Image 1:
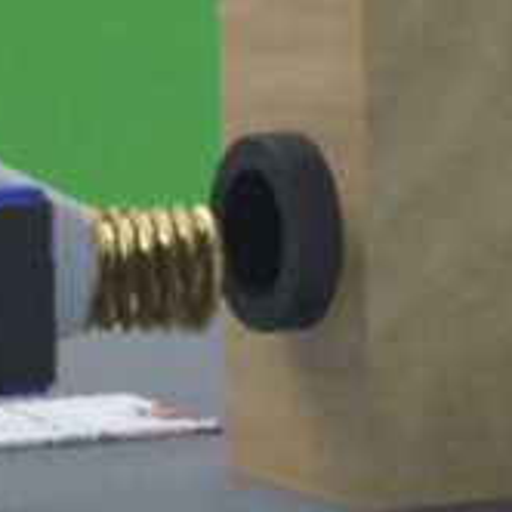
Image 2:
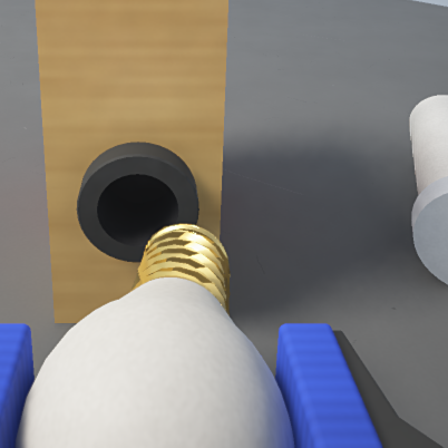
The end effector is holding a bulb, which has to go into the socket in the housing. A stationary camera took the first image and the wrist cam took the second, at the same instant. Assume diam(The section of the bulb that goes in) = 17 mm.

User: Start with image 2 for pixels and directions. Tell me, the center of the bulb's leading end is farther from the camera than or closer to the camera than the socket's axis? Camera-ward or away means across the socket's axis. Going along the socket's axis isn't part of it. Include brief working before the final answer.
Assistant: Image 2: leading end at [186, 261], socket at [137, 210]
Image 1: leading end at [204, 270], socket at [252, 233]
Let g be the gap along the axis, d the offset away from image 2's camera, and s the offset to the right in image 2
s ≈ 9.7 mm
In image 2 it looks 8.8 mm out along the axis: 0.54 g + 0.84 d - 0.07 s = 8.8
In image 1 it looks 6.3 mm out along the axis: 0.89 g + 0.04 d - 0.45 s = 6.3
Solving: g = 11.8 mm, d = 3.7 mm
Final answer: Farther
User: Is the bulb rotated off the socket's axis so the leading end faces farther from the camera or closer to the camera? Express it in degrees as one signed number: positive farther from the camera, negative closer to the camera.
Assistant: 4
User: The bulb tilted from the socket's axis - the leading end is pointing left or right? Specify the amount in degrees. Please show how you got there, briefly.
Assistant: Leading end at [186, 261]
30 mm back along its center line: [163, 395]
If it were straight, that would be at [200, 410]
The difference has a component of 36.4 px left
At about 7.44 px/mm, that's 36.4 / 7.44 = 4.9 mm
Its back end leans asin(4.9 / 30) = 9° that way, so its leading end points right
Final answer: 9° right
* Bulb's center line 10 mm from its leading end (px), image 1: [127, 269]
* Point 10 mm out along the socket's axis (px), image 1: [183, 238]
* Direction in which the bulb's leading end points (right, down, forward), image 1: [1.00, 0.01, 0.09]
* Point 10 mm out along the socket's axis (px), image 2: [136, 240]
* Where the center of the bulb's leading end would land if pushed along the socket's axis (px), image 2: [183, 224]
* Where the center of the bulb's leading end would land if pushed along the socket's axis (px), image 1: [288, 264]
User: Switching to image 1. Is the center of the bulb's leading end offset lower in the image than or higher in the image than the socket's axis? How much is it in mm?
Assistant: 4.4 mm lower
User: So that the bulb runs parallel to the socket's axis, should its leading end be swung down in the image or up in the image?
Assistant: Up
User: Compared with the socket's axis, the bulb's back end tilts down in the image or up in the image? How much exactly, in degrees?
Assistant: 5° up
